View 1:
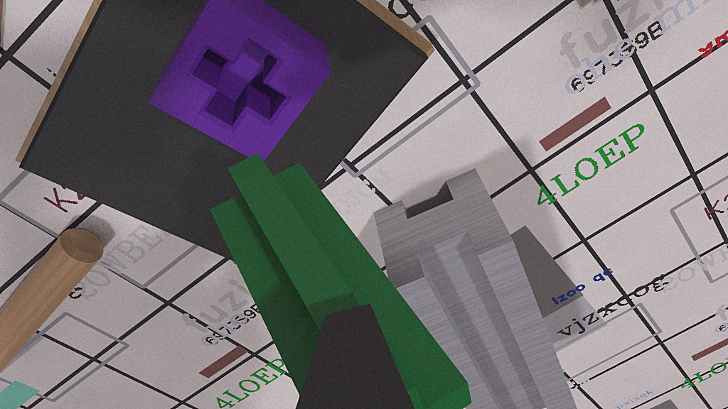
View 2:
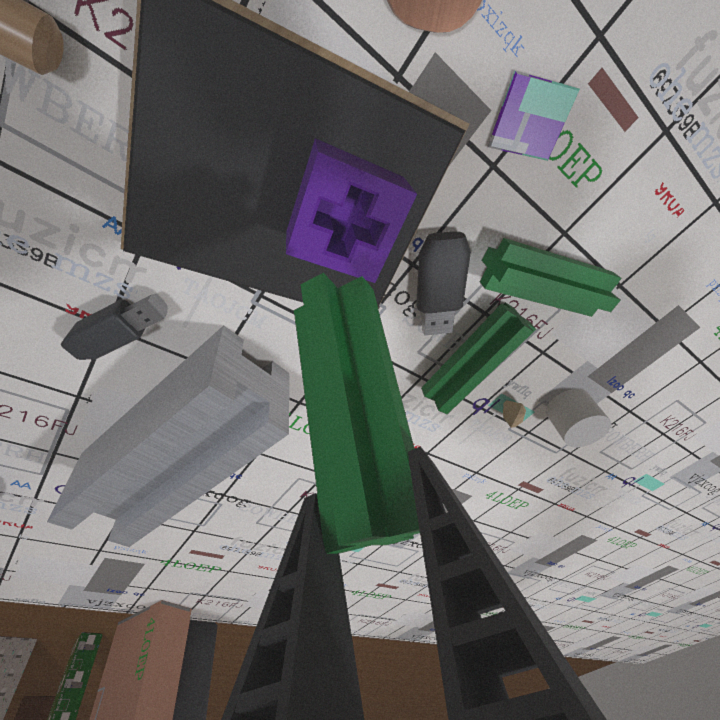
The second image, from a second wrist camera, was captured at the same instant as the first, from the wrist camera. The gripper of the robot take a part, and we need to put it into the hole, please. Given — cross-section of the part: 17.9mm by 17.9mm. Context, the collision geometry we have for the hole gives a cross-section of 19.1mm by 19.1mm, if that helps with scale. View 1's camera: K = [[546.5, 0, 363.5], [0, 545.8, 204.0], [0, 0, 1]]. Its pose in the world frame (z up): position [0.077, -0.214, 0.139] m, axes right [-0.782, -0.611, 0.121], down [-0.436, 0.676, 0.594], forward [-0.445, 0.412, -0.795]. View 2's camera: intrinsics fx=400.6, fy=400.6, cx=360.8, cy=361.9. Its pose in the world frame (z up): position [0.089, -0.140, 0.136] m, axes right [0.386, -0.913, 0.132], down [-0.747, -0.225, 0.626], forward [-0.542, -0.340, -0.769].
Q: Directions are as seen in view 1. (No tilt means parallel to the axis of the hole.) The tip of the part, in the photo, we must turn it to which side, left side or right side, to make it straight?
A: right

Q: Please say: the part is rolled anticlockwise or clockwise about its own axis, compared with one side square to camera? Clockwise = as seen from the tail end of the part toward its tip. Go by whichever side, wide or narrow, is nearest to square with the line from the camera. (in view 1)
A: Clockwise

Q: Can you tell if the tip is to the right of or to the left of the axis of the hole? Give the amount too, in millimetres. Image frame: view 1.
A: 5.9 mm right

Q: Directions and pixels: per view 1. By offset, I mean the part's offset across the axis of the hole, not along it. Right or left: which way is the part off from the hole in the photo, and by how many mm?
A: Right, 5.9 mm

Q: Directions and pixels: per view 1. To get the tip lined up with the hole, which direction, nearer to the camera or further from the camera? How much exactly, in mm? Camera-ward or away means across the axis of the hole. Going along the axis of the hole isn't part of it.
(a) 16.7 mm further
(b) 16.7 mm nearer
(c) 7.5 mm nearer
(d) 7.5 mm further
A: c

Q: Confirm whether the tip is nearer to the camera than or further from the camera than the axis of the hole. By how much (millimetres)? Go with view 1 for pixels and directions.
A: 7.5 mm further
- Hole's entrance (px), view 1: [240, 87]
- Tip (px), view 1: [261, 196]
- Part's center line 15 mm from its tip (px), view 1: [291, 246]
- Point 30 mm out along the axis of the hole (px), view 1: [229, 162]
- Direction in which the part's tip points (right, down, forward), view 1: [-0.46, -0.56, 0.69]
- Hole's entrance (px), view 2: [349, 224]
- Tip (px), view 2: [333, 300]
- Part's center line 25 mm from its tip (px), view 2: [352, 398]
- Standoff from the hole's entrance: 28.8 mm
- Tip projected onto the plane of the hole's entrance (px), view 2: [325, 248]
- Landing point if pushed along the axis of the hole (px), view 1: [264, 121]

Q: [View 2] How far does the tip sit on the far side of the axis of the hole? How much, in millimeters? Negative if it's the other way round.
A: 5.1

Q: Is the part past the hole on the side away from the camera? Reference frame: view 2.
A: Yes
